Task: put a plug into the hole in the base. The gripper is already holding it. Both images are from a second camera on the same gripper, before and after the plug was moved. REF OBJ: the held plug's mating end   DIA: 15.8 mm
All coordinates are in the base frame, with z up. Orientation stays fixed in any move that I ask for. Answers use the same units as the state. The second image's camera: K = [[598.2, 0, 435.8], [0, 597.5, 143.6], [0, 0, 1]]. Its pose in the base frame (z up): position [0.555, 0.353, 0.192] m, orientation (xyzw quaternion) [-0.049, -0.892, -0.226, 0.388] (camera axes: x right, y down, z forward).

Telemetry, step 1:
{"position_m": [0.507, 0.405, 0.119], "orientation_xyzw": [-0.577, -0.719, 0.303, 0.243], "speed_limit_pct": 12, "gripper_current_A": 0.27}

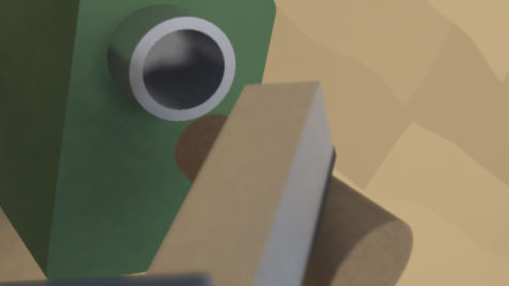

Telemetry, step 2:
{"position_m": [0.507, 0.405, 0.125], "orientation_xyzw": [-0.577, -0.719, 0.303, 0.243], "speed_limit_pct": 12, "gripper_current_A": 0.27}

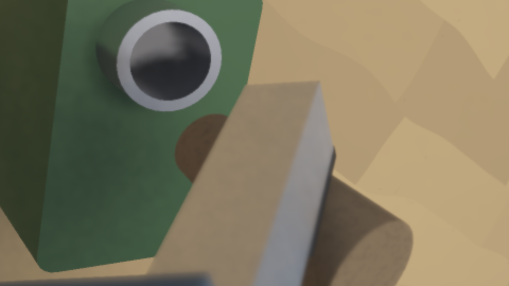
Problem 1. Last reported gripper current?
0.27 A
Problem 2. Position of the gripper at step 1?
[0.507, 0.405, 0.119]
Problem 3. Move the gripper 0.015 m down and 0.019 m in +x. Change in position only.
[0.019, 0.000, -0.015]
